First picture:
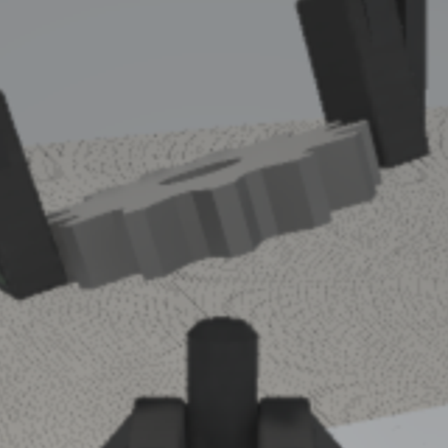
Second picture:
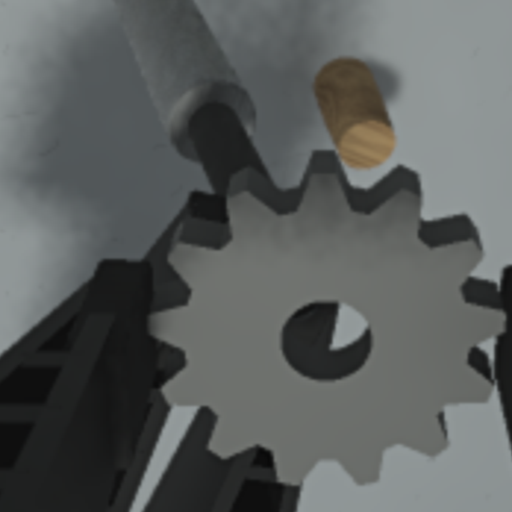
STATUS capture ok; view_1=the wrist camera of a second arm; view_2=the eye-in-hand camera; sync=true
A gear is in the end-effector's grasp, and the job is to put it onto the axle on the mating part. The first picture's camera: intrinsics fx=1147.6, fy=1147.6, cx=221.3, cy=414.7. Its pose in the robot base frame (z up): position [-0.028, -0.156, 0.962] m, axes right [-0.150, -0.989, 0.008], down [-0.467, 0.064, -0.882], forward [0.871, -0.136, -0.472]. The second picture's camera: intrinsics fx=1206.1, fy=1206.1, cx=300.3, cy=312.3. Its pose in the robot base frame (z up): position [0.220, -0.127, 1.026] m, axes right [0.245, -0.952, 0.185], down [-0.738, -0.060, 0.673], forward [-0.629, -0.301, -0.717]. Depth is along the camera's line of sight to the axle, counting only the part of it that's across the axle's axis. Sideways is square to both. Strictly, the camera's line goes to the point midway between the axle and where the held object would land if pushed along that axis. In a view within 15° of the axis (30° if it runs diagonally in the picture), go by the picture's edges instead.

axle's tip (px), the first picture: (222, 321)
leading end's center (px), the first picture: (217, 231)
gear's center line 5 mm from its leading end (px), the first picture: (207, 195)
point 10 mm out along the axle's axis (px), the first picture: (222, 247)
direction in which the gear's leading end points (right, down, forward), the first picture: [0.28, 0.91, 0.30]
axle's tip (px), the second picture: (297, 298)
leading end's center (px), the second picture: (326, 311)
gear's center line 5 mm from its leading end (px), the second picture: (326, 329)
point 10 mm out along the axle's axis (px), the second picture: (316, 335)
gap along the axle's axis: 11.4 mm
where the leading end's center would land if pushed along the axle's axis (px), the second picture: (304, 269)
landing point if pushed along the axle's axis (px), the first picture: (217, 314)

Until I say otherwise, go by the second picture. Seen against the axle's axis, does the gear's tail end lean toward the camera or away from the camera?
toward

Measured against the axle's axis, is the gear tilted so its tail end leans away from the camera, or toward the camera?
toward

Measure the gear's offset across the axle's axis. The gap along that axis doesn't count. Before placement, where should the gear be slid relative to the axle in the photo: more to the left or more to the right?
It should be slid more to the left.

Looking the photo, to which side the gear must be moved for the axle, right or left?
Left

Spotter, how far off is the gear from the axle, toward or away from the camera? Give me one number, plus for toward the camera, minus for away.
+3.8 mm

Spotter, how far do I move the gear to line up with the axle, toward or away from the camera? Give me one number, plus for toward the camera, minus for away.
-3.8 mm

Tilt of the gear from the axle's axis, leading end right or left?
right

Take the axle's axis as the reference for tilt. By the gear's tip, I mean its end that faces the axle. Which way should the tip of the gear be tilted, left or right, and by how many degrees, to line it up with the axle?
Left, 13 degrees

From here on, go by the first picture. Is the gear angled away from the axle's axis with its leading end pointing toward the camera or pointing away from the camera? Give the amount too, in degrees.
away, 1°
